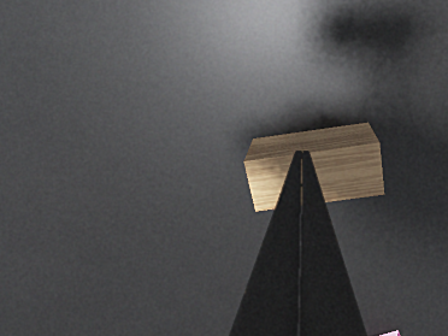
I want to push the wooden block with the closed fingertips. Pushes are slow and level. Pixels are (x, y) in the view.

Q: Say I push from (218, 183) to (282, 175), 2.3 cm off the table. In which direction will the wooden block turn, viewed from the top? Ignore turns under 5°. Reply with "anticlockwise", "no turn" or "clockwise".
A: no turn
